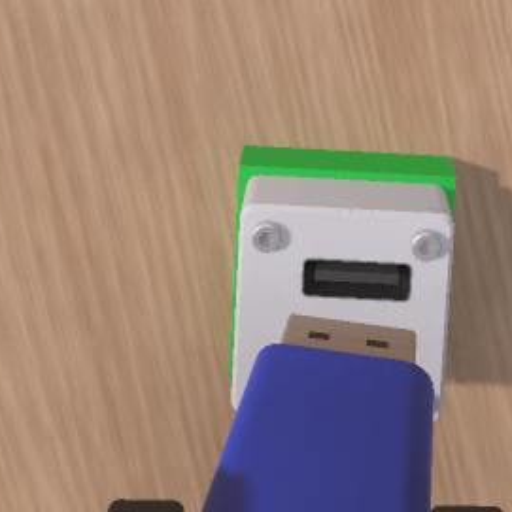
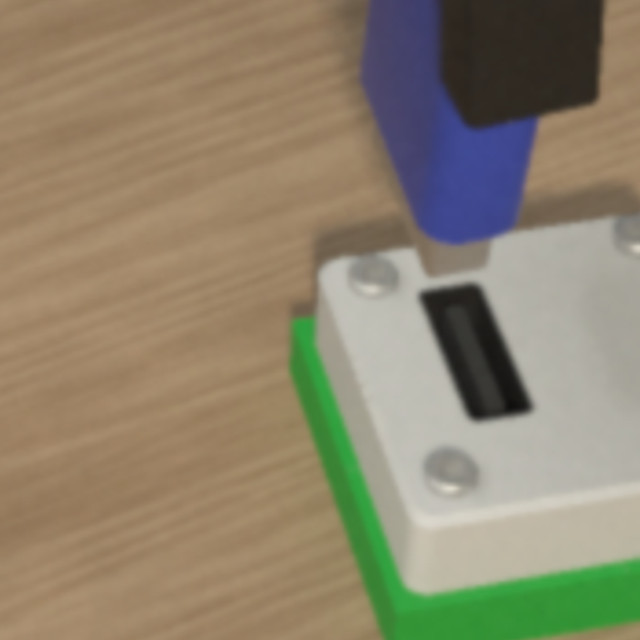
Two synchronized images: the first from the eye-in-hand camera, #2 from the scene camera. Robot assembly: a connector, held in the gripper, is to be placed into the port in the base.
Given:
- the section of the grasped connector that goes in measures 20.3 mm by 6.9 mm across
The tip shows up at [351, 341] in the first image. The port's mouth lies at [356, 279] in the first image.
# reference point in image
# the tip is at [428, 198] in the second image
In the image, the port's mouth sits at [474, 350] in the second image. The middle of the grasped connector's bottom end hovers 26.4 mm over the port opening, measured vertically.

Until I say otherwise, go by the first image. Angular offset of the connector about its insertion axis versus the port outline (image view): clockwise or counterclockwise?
counterclockwise
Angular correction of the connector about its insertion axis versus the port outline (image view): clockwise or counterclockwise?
clockwise
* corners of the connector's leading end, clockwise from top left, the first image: [288, 312], [416, 329], [415, 372], [287, 353]
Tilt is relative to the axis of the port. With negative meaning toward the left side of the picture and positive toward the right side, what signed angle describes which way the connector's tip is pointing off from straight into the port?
+9.2°
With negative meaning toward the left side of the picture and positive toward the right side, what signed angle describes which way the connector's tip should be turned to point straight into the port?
-9.2°
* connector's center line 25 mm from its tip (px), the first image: [323, 486]
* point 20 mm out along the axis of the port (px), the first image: [360, 358]
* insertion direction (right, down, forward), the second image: [-0.01, 0.74, 0.67]
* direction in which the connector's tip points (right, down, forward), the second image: [-0.04, 0.63, 0.78]
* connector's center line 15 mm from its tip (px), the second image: [443, 105]
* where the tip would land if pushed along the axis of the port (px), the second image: [412, 375]
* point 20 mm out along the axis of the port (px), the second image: [489, 219]
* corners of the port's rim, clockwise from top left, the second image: [417, 292], [478, 282], [534, 412], [470, 422]
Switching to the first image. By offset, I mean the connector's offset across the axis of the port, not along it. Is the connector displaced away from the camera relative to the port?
No
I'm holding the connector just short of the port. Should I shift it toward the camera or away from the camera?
I should shift it away from the camera.
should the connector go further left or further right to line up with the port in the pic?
further right
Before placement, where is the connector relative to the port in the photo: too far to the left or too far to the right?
It's too far to the left.
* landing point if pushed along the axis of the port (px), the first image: [348, 240]
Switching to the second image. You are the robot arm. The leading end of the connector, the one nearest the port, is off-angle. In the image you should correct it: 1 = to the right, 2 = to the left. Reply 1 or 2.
1
